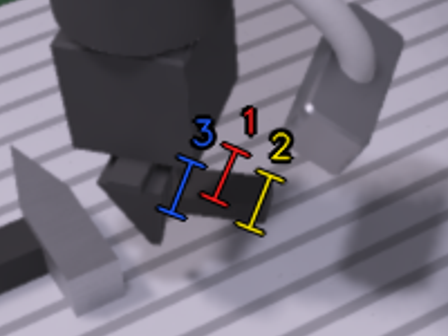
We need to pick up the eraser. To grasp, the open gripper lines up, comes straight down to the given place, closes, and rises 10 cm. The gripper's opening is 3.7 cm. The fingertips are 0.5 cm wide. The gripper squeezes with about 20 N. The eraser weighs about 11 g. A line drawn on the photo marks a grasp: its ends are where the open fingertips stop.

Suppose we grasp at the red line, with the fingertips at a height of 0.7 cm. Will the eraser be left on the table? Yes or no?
Yes
